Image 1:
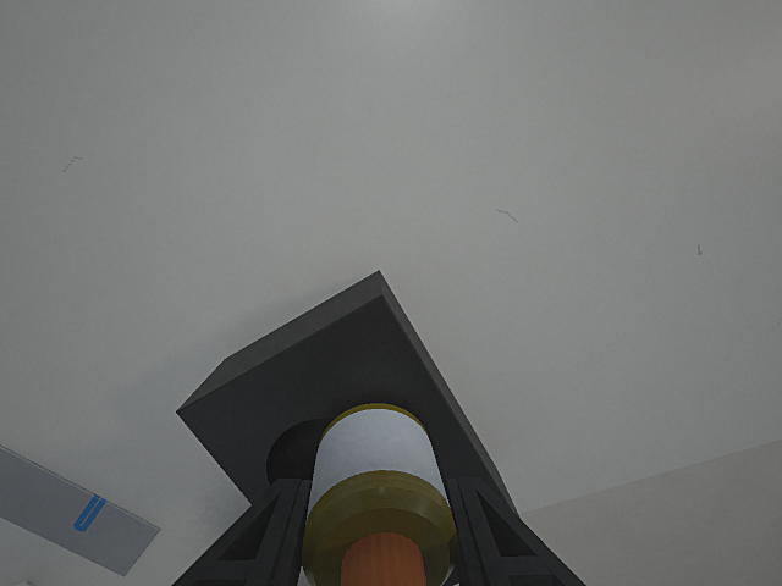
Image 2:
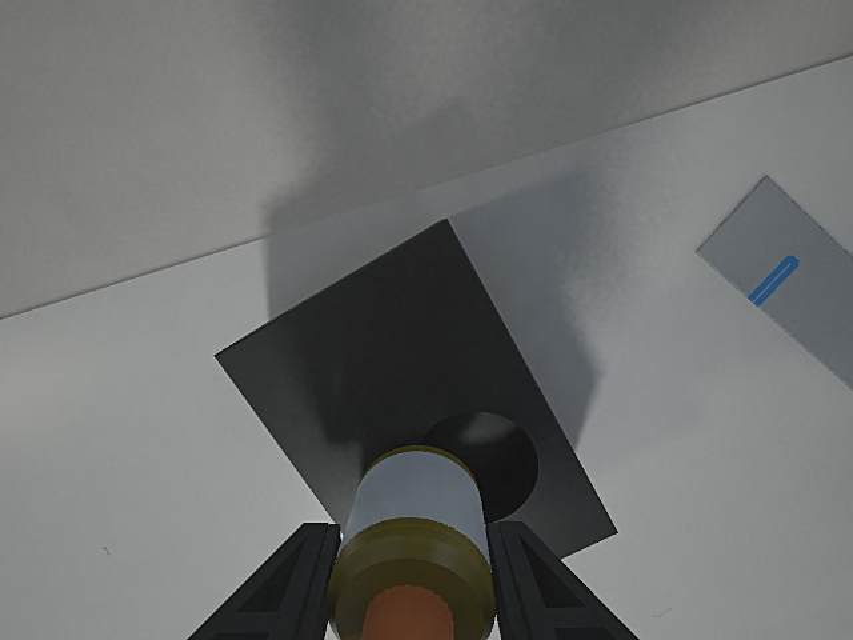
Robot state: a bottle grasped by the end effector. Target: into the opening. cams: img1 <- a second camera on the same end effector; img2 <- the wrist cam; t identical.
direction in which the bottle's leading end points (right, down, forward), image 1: [-0.09, -0.24, 0.97]
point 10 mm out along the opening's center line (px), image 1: (318, 501)
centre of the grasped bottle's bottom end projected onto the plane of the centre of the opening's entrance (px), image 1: (374, 447)
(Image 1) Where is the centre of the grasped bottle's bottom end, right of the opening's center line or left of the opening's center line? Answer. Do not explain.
right
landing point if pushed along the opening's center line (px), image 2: (419, 493)
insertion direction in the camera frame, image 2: [0.00, -0.23, 0.97]
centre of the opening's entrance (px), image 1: (324, 469)
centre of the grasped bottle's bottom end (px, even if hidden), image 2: (419, 495)
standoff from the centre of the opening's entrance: 1 mm
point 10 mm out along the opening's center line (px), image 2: (480, 501)
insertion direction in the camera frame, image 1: [-0.05, -0.23, 0.97]
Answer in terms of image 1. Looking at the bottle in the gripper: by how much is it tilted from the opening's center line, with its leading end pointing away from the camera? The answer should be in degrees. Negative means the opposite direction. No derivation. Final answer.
-0.1
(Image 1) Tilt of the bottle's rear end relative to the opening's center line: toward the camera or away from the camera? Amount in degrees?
away, 0.1°
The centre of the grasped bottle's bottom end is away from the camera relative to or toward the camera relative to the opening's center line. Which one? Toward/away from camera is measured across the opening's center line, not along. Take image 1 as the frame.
toward
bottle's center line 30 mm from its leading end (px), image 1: (382, 569)
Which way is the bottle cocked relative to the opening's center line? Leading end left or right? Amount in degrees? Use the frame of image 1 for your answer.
left, 2.0°
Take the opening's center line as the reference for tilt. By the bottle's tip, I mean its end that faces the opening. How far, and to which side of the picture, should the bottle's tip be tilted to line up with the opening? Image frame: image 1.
2.0° to the right
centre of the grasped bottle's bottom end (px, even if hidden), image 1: (374, 448)
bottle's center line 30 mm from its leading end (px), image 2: (408, 626)
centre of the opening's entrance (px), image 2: (474, 470)
